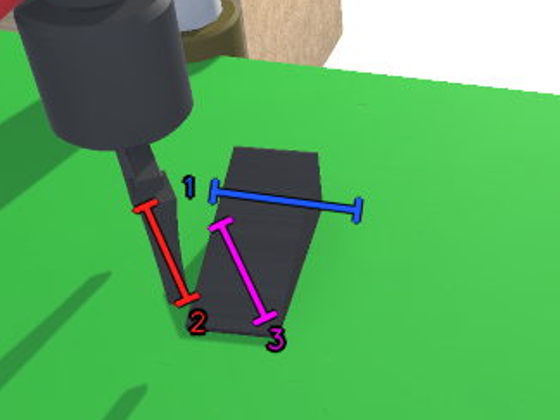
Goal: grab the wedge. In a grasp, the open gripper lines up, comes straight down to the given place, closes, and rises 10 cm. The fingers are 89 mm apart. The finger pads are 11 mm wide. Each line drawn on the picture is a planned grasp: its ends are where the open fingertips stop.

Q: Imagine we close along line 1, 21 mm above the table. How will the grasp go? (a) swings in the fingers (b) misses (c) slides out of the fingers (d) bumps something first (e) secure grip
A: e
